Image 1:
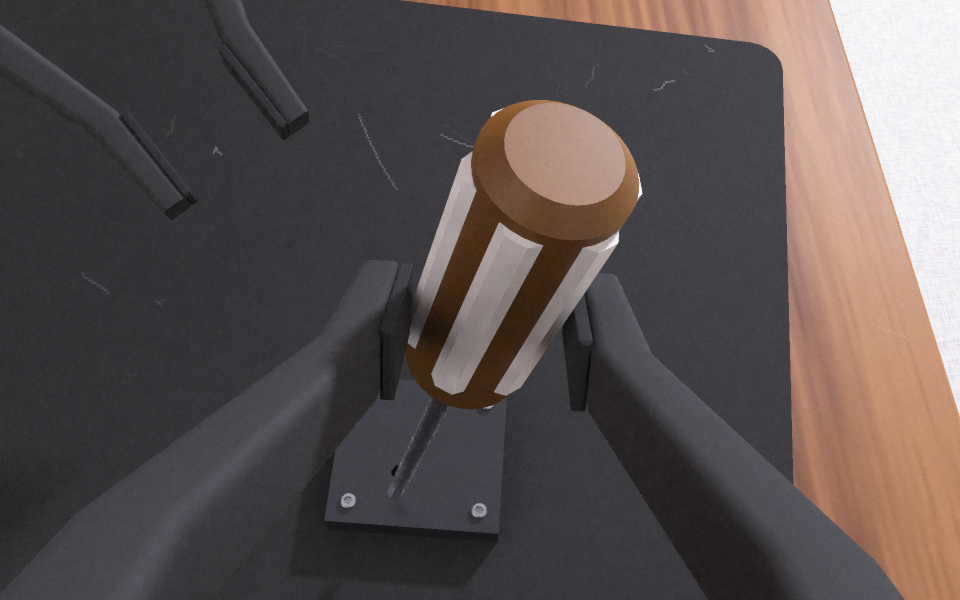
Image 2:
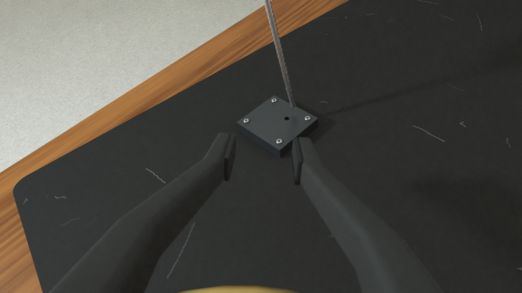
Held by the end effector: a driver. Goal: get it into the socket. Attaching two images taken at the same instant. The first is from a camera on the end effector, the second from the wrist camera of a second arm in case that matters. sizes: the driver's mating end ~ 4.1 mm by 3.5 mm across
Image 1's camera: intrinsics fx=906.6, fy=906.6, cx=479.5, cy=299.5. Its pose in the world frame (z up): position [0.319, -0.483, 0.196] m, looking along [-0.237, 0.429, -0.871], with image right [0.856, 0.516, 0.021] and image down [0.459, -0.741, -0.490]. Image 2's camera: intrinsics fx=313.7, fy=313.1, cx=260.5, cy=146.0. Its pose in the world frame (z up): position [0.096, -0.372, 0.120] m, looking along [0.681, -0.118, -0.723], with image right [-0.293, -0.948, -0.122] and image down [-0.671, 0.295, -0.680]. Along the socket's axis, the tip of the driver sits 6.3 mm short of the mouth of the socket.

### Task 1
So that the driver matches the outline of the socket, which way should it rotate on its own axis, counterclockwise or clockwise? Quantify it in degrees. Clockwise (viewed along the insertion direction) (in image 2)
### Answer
Clockwise, 1°
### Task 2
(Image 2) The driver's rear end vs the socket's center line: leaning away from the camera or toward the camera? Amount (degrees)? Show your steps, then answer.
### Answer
If it were straight, the driver would be seen about 50° from end-on
It's seen about 59° from end-on
Its rear end leans 59 - 50 = 9° away from the camera, so its tip points toward the camera
So: Away, 9°
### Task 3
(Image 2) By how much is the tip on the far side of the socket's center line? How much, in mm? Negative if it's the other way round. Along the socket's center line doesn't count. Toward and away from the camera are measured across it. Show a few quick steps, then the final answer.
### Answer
Image 2: tip at x=293, y=106, socket at x=287, y=118
Image 1: tip at x=394, y=493, socket at x=399, y=472
Let g be the gap along the axis, d the offset away from image 2's camera, and s the offset to the right in image 2
s ≈ 5.4 mm
In image 2 it looks 8.3 mm out along the axis: 0.75 g + 0.67 d - 0.01 s = 8.3
In image 1 it looks -5.0 mm out along the axis: 0.32 g - 0.83 d - 0.46 s = -5.0
Solving: g = 6.3 mm, d = 5.4 mm
So: 5.4
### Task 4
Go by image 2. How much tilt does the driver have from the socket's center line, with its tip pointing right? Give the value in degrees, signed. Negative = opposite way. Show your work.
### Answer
Tip at x=293, y=106
50 mm back along its center line: x=277, y=42
If it were straight, that would be at x=289, y=45
The difference has a component of 12.1 px left
At about 1.57 px/mm, that's 12.1 / 1.57 = 7.7 mm
Its rear end leans asin(7.7 / 50) = 9° that way, so its tip points right
So: 9
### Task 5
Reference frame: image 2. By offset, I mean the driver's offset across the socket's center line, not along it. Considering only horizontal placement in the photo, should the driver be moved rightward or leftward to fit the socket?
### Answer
It should be moved leftward.
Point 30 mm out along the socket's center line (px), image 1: x=392, y=431
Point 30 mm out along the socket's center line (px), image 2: x=284, y=85
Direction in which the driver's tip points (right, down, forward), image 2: [0.27, 0.76, 0.60]
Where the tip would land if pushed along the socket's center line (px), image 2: x=293, y=113
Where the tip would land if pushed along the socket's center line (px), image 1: x=396, y=500
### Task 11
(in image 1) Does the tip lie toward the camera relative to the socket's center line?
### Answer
Yes
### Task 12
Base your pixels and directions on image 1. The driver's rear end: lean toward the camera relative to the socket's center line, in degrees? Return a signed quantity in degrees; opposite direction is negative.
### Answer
3
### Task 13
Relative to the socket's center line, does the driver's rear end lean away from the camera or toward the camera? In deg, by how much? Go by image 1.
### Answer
Toward, 3°
